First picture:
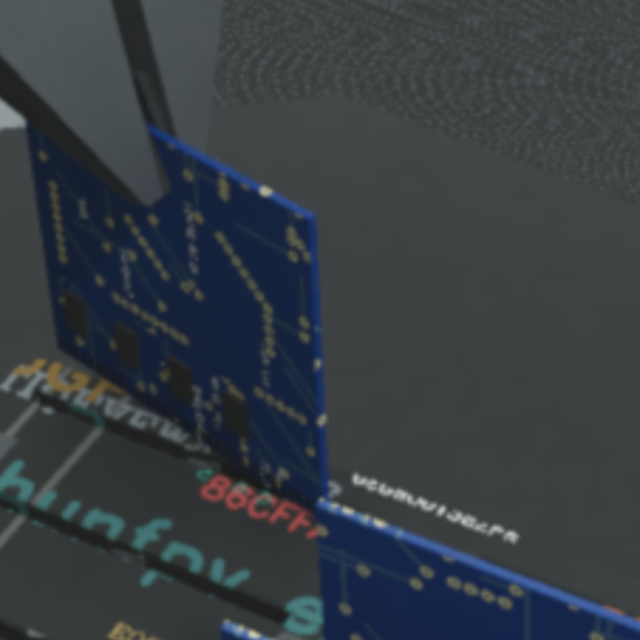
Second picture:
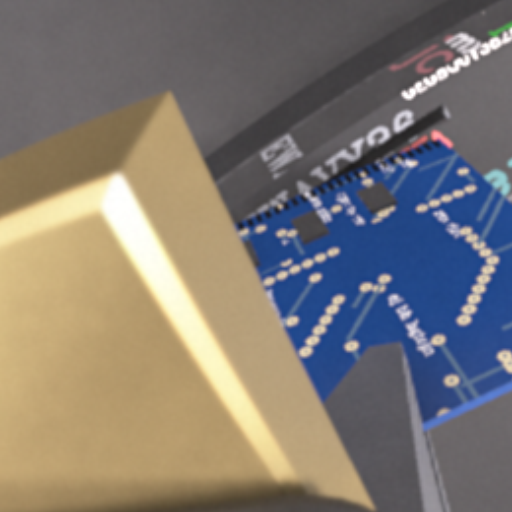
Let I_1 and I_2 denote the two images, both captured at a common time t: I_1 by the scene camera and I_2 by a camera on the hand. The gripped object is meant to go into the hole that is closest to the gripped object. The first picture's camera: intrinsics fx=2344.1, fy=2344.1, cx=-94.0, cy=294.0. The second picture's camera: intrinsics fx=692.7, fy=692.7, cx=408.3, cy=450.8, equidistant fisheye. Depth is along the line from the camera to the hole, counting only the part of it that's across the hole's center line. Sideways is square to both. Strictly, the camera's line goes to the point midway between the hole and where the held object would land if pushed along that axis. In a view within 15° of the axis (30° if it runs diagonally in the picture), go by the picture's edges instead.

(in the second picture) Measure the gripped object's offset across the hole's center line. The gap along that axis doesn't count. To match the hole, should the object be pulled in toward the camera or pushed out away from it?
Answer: Pushed out
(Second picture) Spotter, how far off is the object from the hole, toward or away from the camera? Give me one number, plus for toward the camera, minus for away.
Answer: +3 mm
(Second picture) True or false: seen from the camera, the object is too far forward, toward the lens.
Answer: True
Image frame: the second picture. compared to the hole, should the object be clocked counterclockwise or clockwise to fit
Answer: counterclockwise
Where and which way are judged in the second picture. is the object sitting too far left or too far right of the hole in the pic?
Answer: too far left
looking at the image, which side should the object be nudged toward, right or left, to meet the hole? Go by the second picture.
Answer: right
